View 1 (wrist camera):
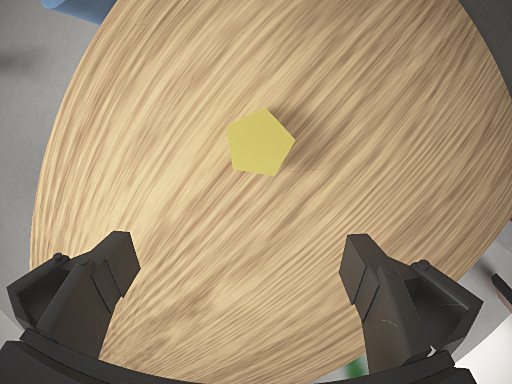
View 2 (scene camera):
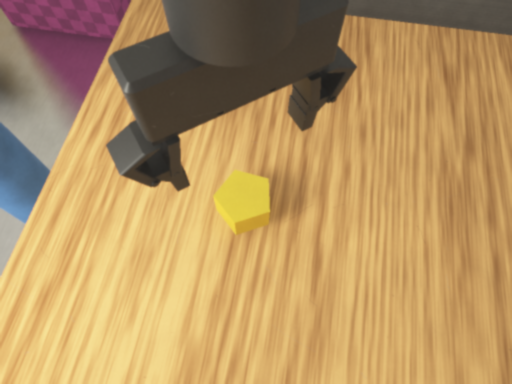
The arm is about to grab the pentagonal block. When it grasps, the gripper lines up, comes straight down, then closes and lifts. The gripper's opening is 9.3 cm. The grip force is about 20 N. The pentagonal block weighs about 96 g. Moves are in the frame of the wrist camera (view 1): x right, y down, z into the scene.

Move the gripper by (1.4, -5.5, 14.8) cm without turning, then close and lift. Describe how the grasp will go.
It's held firmly, and lifts cleanly.
